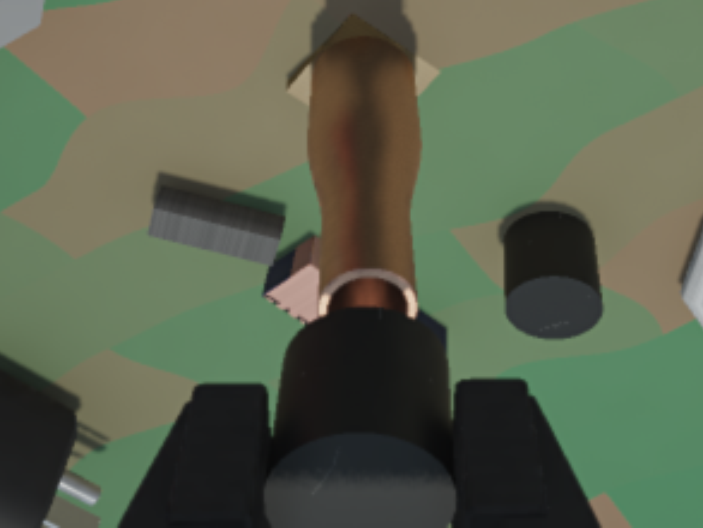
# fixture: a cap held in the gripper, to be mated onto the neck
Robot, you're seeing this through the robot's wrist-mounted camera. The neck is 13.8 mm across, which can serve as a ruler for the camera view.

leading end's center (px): (366, 368)
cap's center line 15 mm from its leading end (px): (360, 481)
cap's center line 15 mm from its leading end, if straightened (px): (367, 481)
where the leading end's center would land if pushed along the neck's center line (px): (364, 279)
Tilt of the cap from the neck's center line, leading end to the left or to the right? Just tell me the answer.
right
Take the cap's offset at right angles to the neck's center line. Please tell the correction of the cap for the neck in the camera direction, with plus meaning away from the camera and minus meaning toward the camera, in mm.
+5.2 mm
